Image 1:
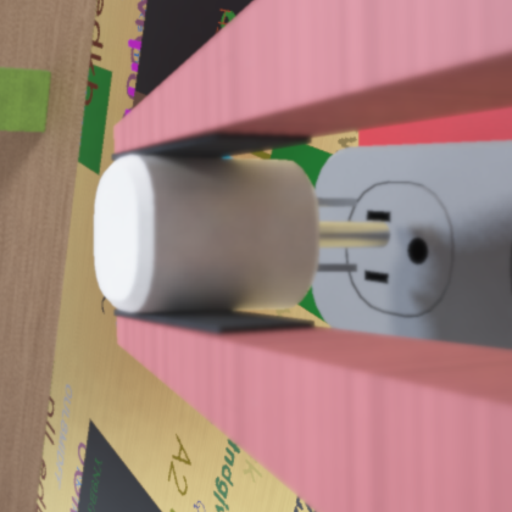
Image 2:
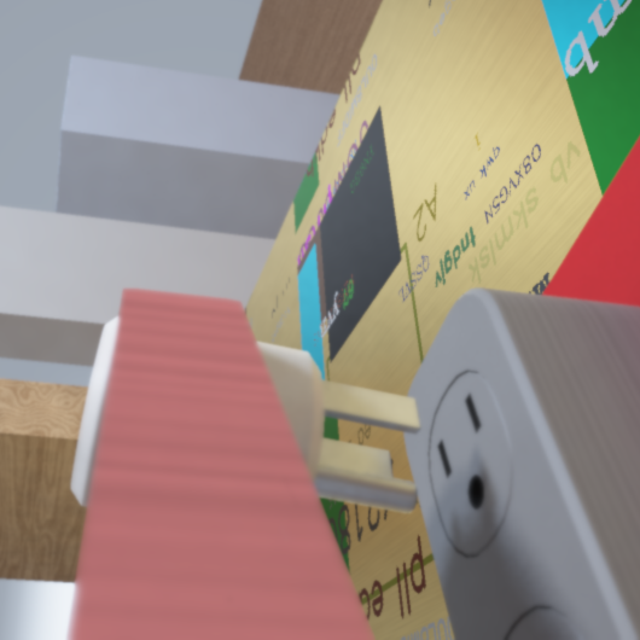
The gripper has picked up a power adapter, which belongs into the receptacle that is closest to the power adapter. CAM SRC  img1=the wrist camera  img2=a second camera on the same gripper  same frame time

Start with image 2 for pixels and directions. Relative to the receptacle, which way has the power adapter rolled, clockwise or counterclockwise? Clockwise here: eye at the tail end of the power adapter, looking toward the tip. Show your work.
Across its tip, its midline runs from (401, 429) to (414, 510)
Matched to the receptacle, that would run from (403, 426) to (413, 512)
So it's rolled about 4° counterclockwise
Answer: Counterclockwise
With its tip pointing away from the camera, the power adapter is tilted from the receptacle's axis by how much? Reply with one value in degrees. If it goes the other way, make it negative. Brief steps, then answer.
If it were straight, the power adapter would be seen about 67° from end-on
It's seen about 71° from end-on
Its tail end leans 71 - 67 = 4° away from the camera, so its tip points towards the camera
Answer: -4
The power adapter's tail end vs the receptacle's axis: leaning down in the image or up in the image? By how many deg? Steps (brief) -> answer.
Tip at (407, 467)
50 mm back along its center line: (93, 406)
If it were straight, that would be at (88, 440)
The difference has a component of 34.2 px up in the image
At about 6.73 px/mm, that's 34.2 / 6.73 = 5.1 mm
Its tail end leans asin(5.1 / 50) = 6° that way, so its tip points down in the image
Answer: Up, 6°
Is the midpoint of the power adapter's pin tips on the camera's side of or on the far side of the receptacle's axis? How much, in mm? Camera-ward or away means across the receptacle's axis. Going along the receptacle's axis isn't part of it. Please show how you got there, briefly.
Image 2: tip at (407, 467), receptacle at (466, 461)
Image 1: tip at (364, 235), receptacle at (395, 248)
Let g be the gap along the axis, d the offset away from image 2's camera, and s the offset downward in image 2
s ≈ 1.8 mm
In image 2 it looks 8.7 mm out along the axis: 0.9 g + 0.44 d = 8.7
In image 1 it looks -2.8 mm across the axis (down is positive): 0.73 d + 0.68 s = -2.8
Solving: g = 12.4 mm, d = -5.5 mm
Answer: Camera's side, 5.5 mm
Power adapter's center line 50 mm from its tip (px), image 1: (118, 233)
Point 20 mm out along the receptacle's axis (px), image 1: (315, 250)
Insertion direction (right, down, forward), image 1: [0.92, -0.01, 0.39]
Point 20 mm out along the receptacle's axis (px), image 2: (350, 451)
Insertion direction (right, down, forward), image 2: [0.98, 0.11, 0.13]
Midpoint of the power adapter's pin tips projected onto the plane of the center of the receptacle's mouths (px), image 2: (482, 474)
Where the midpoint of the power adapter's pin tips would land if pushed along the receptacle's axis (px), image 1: (414, 234)
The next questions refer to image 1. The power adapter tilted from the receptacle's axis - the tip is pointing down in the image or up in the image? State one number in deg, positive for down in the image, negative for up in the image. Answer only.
1
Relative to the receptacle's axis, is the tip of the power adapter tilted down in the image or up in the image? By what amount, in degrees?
Down, 1°
